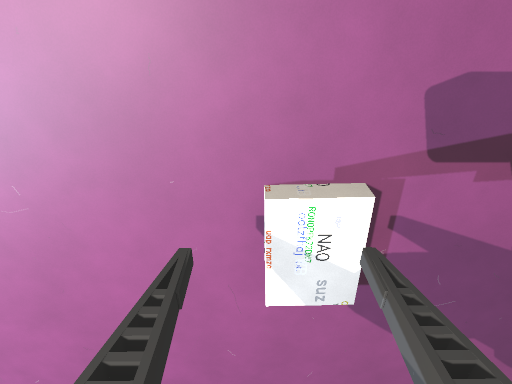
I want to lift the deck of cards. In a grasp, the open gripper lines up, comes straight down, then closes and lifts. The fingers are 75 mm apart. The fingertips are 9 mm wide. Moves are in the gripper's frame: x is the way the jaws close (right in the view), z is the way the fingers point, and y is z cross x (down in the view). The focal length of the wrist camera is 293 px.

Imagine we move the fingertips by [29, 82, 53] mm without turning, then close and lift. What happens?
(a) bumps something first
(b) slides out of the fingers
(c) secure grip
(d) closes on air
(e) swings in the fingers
c

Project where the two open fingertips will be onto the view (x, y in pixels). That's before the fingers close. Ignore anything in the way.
[256, 293] and [358, 293]

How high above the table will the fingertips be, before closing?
8 mm

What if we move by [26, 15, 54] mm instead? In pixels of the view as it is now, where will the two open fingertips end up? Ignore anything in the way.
[252, 216] and [371, 216]

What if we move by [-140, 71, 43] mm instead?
[10, 294] and [119, 293]

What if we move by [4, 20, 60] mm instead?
[218, 218] and [332, 218]

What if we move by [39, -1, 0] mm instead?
[280, 253] and [449, 252]

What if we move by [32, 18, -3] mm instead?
[263, 289] and [424, 289]

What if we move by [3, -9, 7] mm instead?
[200, 230] and [365, 230]

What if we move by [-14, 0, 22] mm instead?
[173, 226] and [320, 226]
